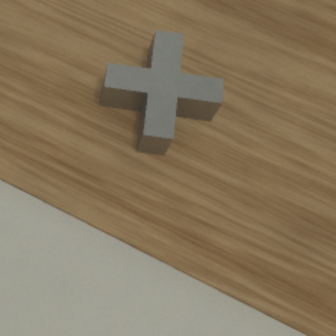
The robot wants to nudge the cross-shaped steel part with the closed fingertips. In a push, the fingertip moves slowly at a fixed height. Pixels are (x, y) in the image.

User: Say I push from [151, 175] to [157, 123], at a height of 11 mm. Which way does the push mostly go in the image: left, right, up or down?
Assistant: up

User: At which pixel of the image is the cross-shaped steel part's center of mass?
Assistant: [159, 92]

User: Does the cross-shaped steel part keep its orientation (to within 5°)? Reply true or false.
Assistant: true
